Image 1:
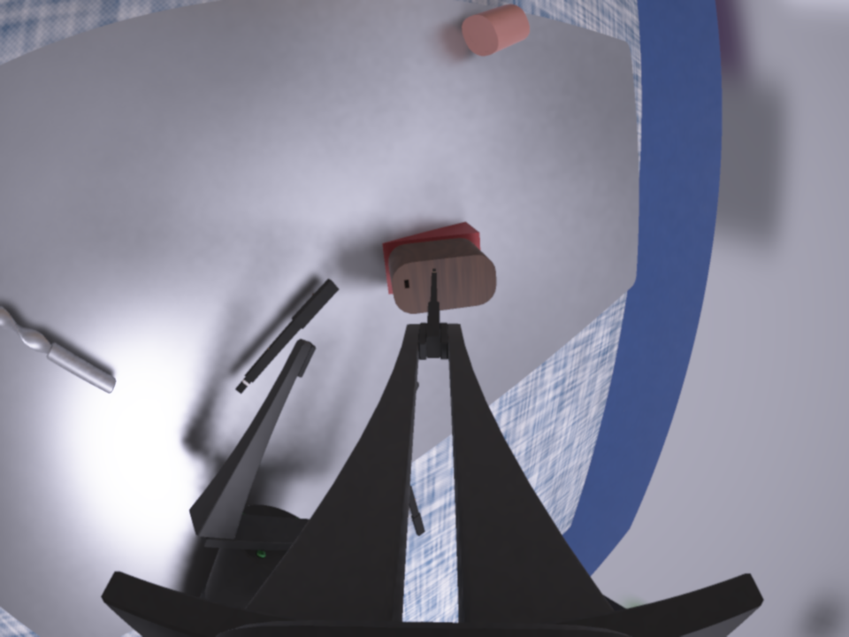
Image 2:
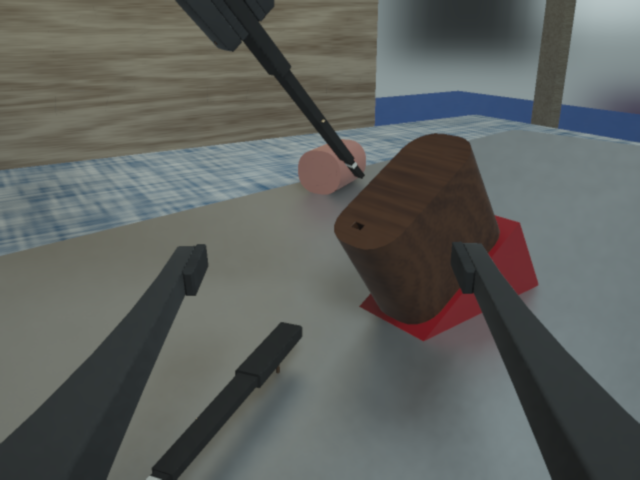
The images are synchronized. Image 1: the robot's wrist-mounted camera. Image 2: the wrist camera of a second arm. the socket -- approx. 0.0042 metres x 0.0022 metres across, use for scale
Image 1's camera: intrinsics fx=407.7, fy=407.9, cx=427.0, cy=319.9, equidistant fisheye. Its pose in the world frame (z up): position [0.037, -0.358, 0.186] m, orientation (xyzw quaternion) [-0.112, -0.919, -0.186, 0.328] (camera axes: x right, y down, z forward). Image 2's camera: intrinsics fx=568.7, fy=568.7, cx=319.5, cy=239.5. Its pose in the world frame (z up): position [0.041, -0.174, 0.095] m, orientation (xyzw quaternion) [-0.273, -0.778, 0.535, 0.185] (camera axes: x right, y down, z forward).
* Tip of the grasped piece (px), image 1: [434, 272]
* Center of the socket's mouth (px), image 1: [406, 284]
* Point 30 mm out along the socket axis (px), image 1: [413, 307]
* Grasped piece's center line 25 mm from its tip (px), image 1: [434, 291]
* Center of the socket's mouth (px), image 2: [357, 225]
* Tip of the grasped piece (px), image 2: [359, 175]
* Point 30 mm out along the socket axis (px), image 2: [315, 150]
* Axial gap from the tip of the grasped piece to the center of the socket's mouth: 7.6 mm
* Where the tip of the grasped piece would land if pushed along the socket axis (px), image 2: [369, 193]
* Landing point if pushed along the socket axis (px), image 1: [431, 267]
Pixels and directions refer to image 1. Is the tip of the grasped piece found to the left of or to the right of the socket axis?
Right
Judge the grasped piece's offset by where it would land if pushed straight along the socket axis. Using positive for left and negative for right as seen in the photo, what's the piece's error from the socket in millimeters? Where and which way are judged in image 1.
-13.9 mm
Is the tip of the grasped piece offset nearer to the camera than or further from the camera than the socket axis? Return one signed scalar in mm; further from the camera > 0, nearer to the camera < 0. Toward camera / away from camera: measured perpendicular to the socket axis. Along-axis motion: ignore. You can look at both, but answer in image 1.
-3.2
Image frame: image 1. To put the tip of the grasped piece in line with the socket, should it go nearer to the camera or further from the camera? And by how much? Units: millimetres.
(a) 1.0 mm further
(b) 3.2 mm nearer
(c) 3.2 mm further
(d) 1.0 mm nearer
c
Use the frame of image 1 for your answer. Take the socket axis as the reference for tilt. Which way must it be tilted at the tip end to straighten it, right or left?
left
